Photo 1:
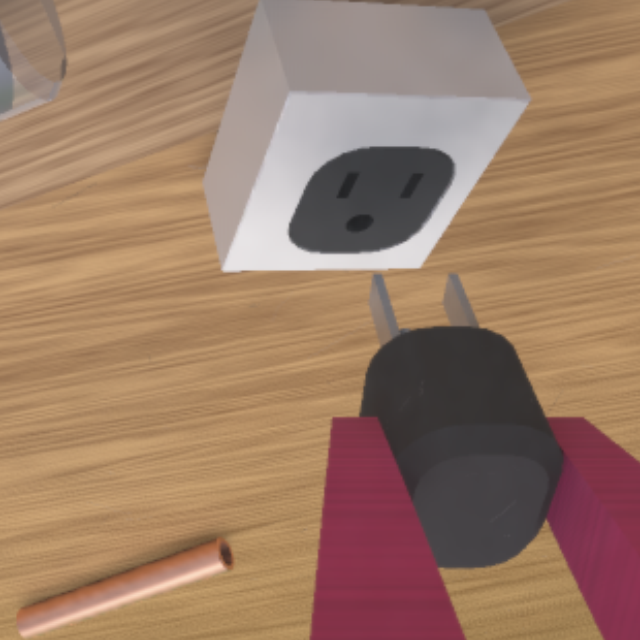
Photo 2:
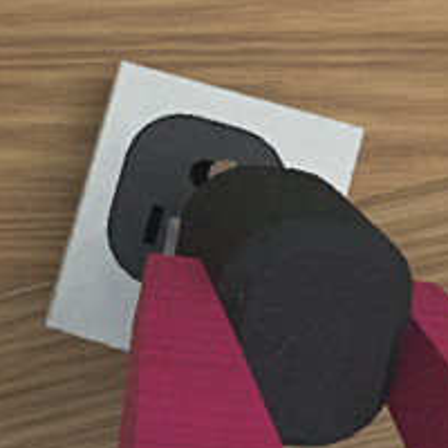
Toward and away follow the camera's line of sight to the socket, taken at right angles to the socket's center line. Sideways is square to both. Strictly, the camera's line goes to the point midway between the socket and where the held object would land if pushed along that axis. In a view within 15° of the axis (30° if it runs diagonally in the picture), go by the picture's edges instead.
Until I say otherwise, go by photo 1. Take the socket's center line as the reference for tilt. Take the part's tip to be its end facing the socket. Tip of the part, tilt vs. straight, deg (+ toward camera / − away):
-21°

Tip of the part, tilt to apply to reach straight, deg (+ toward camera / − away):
21°

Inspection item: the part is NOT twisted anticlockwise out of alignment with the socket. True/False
False

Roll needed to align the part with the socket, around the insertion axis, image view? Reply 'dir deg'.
cw 9
